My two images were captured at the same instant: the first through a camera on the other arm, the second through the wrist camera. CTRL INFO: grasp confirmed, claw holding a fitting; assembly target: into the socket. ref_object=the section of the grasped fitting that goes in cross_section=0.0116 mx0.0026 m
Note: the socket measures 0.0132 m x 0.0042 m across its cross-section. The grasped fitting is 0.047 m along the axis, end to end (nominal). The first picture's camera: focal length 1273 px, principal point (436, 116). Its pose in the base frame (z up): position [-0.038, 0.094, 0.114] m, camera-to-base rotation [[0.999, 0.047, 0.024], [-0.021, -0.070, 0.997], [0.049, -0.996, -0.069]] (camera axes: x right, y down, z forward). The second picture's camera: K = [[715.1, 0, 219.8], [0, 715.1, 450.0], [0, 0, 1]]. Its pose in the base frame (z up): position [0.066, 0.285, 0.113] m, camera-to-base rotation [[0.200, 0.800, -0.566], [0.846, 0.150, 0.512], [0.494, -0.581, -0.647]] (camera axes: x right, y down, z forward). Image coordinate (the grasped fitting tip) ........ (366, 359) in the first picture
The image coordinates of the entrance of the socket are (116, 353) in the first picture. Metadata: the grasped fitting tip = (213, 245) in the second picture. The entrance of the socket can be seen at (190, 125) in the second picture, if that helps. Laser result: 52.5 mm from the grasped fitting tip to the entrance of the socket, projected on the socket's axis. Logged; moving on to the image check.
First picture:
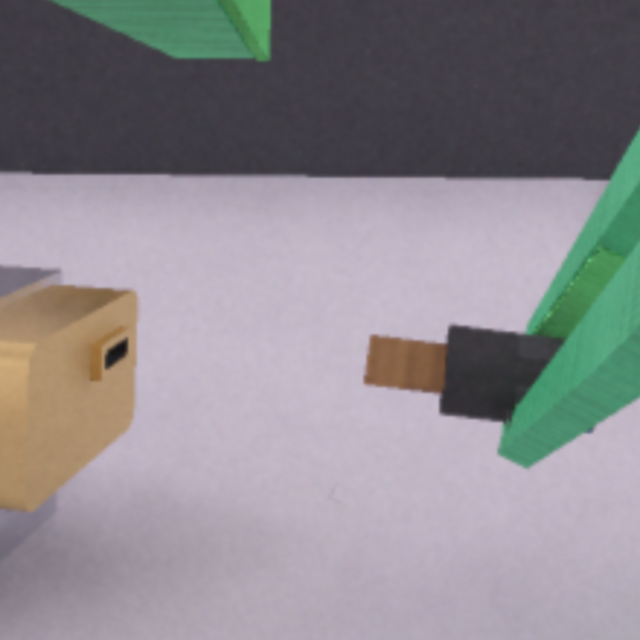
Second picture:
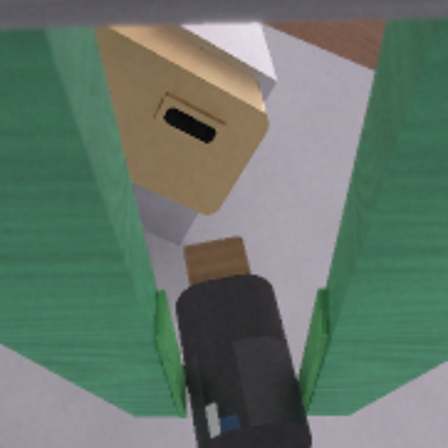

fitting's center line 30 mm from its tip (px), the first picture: (513, 377)
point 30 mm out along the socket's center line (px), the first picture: (257, 364)
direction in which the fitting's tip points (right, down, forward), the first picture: [-0.99, -0.13, -0.02]
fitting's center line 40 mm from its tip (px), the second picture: (248, 416)
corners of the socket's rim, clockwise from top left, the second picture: (169, 105), (218, 130), (210, 145), (161, 120)
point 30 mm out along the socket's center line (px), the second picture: (198, 193)
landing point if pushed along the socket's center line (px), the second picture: (196, 114)
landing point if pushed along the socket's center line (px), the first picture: (117, 339)

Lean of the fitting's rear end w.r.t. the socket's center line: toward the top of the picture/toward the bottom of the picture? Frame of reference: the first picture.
down

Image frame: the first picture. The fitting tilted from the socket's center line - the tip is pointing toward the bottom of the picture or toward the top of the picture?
up

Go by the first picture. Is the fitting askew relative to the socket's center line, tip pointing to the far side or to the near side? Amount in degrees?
near side, 8 deg

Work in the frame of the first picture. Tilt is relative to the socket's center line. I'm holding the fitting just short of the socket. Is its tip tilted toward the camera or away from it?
Toward the camera.

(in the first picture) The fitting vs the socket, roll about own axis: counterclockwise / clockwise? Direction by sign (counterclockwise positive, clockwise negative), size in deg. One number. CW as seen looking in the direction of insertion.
37

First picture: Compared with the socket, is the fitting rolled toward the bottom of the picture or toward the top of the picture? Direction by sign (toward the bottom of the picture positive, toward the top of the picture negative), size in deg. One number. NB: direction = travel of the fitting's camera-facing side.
37

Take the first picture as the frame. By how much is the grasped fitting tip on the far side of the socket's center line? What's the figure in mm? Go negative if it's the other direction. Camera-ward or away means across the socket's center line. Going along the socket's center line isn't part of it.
-0.7

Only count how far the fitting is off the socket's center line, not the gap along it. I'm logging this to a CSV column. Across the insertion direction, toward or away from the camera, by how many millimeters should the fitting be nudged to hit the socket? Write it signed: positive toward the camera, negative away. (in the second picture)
-2.4
